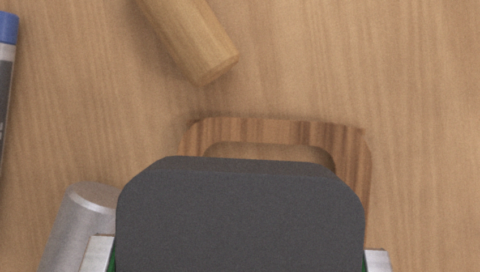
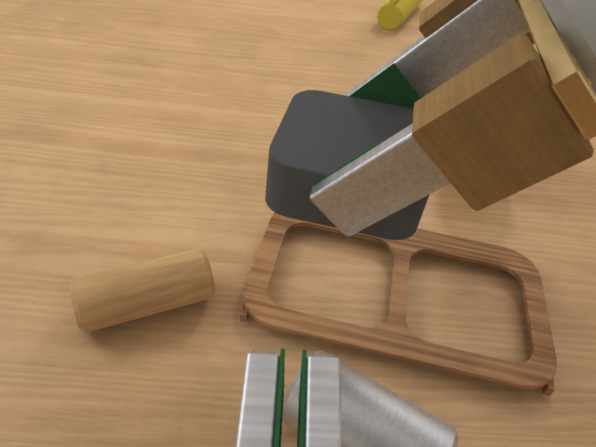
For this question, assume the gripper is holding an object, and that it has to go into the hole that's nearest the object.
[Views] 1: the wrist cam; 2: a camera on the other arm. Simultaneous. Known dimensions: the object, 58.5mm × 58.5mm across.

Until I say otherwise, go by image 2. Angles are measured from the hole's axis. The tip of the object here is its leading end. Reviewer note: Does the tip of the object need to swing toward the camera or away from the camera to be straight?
The tip needs to swing 2° away from the camera.
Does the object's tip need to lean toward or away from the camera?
It needs to lean away from the camera.
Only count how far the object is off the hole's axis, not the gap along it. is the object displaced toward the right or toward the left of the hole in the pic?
toward the left
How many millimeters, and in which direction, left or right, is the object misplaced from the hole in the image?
3.1 mm, left
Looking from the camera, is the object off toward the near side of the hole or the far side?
Near side
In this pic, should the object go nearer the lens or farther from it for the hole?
Farther
